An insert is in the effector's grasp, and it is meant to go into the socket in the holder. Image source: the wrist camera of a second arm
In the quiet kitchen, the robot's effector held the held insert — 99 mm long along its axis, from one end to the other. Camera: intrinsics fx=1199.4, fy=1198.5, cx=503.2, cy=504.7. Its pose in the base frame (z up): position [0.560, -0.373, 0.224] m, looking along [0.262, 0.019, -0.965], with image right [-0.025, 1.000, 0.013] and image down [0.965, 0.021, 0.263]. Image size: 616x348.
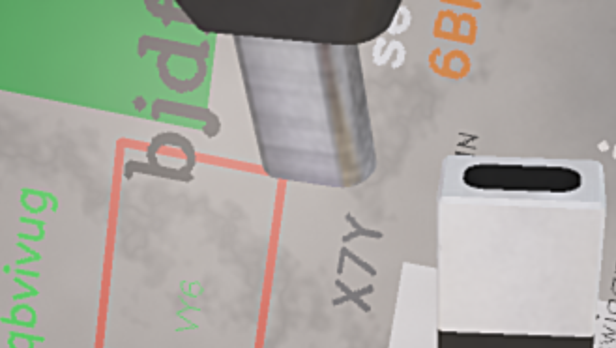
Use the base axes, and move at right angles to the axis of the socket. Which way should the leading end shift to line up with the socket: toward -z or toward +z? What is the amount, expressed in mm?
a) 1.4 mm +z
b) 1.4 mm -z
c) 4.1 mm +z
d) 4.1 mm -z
d
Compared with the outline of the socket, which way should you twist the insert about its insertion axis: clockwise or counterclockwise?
Twist it counterclockwise.
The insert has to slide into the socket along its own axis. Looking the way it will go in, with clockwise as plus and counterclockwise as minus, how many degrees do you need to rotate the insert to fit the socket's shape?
-24°
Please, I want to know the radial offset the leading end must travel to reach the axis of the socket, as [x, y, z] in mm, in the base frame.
[-1.8, 15.4, -4.1]
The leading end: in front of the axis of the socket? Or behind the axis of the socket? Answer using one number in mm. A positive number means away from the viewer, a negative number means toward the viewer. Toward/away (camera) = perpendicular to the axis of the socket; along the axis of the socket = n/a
-3.7
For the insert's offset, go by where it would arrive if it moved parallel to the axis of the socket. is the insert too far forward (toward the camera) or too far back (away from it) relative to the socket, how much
too far forward, 3.7 mm
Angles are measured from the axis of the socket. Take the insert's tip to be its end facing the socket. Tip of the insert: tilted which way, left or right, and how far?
6° to the right
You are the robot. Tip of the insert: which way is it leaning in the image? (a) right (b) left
a
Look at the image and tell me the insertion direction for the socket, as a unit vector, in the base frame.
[0.91, 0.00, -0.41]
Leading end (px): (320, 170)
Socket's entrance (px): (522, 177)
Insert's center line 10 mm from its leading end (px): (294, 37)
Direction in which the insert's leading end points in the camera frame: [0.08, 0.75, 0.65]
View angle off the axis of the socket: 66°
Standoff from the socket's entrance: 2.2 mm
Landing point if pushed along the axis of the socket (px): (322, 197)
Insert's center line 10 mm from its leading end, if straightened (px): (311, 35)
